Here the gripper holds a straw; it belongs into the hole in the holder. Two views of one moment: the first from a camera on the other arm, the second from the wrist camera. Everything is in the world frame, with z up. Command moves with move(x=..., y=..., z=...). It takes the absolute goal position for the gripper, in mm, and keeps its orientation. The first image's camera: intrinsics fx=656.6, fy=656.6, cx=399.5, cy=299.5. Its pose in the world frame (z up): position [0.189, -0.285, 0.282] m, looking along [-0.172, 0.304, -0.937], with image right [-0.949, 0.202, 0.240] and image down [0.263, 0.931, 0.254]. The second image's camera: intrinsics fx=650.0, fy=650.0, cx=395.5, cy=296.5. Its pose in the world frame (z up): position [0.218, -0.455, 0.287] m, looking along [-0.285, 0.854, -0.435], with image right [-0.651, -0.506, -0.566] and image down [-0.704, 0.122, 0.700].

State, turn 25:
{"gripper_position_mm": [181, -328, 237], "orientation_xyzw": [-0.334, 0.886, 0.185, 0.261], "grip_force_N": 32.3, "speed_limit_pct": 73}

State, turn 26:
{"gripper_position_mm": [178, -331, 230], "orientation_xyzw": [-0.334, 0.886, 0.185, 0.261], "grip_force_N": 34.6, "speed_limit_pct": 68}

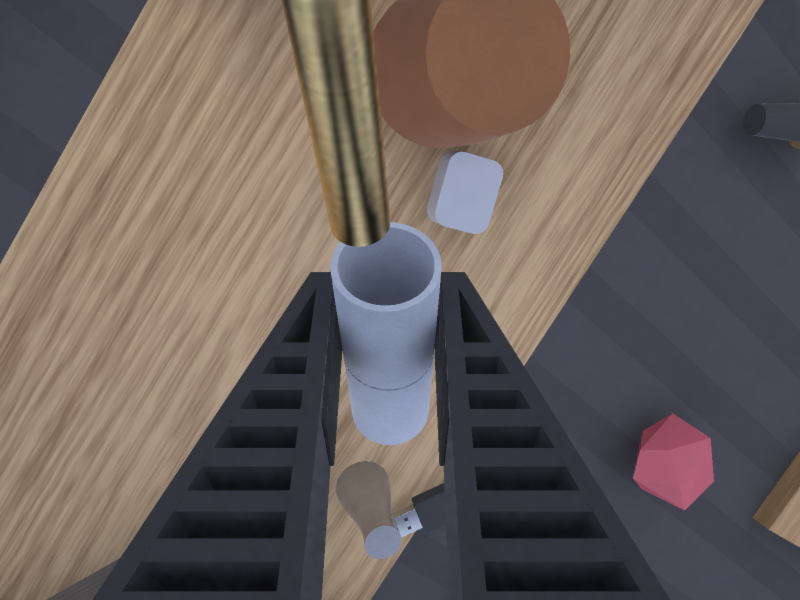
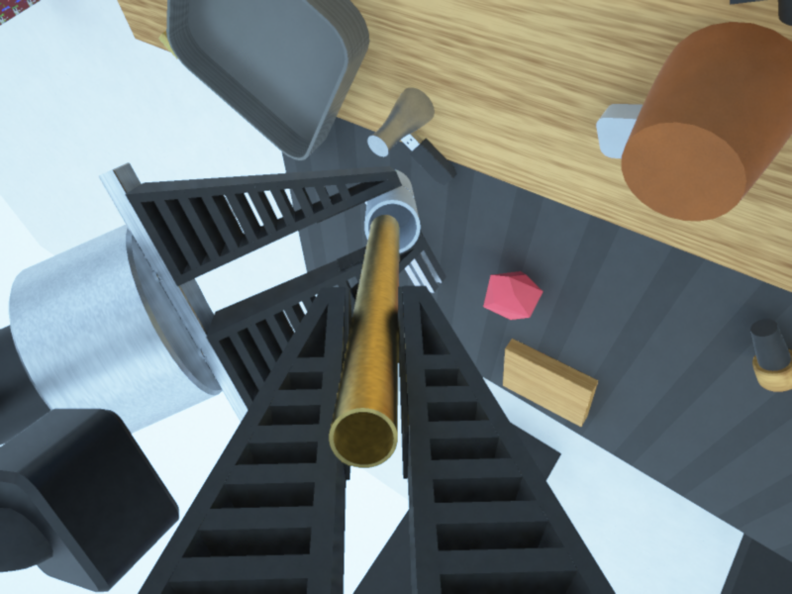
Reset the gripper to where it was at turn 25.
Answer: move(x=181, y=-328, z=237)
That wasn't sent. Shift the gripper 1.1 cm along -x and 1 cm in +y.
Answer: move(x=167, y=-321, z=230)
